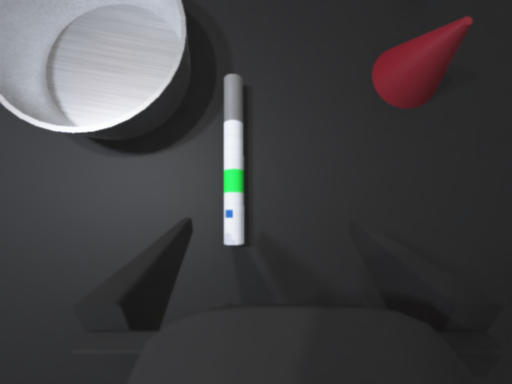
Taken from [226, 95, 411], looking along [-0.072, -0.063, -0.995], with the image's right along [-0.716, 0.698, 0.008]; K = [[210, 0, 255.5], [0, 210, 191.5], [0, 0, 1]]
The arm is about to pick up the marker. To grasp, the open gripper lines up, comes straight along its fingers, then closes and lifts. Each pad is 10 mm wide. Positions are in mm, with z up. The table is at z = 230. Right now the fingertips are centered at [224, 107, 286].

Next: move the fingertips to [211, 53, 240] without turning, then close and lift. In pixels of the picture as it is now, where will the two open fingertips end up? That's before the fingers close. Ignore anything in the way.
[175, 162] and [287, 163]

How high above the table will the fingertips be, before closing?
10 mm

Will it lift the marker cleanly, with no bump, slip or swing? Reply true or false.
true

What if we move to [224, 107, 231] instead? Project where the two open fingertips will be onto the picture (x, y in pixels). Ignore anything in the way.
[211, 220] and [320, 221]

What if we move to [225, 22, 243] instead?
[136, 146] and [249, 147]
